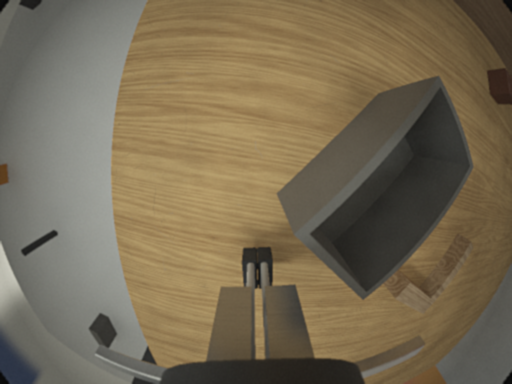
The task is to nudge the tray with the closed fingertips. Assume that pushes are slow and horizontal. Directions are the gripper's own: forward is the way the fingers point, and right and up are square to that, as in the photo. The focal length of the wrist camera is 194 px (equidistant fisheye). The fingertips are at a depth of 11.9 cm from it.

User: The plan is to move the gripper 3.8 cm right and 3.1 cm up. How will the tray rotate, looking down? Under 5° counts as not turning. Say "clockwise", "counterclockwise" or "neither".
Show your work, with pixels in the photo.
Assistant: The push goes from [257, 261] to [320, 213].
In the photo, it goes mostly right.
The center of mass is at [378, 178]. Projected to the push's height, it's at [367, 174].
The push's line passes through the center of mass.
Pushing right, through the center of mass, slides it with almost no turn.
Answer: neither

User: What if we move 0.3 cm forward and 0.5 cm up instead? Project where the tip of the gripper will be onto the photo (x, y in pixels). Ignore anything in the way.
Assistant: [257, 252]
